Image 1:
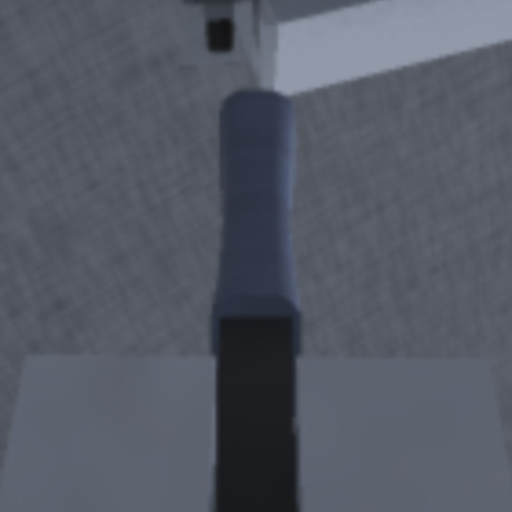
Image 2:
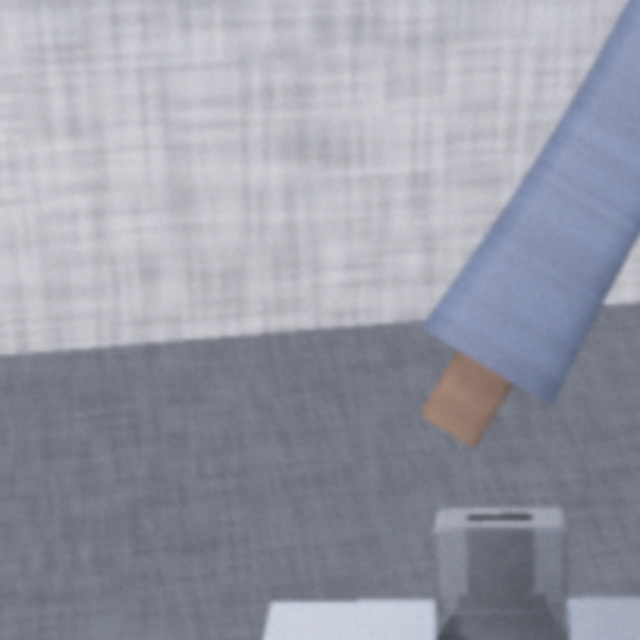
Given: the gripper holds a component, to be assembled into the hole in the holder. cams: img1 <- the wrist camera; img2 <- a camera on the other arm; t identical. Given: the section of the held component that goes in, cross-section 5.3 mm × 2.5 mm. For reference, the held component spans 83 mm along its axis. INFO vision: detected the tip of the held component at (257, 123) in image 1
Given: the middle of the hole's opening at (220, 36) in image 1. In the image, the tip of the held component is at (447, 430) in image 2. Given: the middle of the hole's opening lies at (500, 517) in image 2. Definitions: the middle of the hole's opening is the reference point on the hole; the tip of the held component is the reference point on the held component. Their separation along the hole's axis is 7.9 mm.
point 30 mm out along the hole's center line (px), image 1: (242, 295)
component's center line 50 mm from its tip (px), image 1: (255, 374)
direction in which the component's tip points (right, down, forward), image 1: [0.04, -0.43, 0.90]
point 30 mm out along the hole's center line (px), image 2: (494, 150)
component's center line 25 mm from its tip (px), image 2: (608, 161)
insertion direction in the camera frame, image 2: [0.02, 0.99, 0.17]
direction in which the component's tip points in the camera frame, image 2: [-0.51, 0.86, 0.07]
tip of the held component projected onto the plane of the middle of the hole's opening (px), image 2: (449, 526)
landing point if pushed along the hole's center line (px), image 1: (251, 59)
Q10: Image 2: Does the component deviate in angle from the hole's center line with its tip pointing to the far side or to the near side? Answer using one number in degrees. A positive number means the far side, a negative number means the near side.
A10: -5
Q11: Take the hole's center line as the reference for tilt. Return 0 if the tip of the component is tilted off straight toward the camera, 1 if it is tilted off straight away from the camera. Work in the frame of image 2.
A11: 0
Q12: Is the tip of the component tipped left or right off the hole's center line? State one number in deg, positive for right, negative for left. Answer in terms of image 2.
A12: -32
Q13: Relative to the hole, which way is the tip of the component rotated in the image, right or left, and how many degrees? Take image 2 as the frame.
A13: Left, 32 degrees
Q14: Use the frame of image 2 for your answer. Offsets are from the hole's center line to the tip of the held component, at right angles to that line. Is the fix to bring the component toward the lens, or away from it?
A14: Away from the lens, 3.1 mm.
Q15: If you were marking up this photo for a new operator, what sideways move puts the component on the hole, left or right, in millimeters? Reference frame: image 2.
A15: Right, 4.2 mm
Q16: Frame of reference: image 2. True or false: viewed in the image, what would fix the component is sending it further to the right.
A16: True
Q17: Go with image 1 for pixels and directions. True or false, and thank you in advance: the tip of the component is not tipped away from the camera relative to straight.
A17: False
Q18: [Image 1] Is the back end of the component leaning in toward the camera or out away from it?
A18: toward
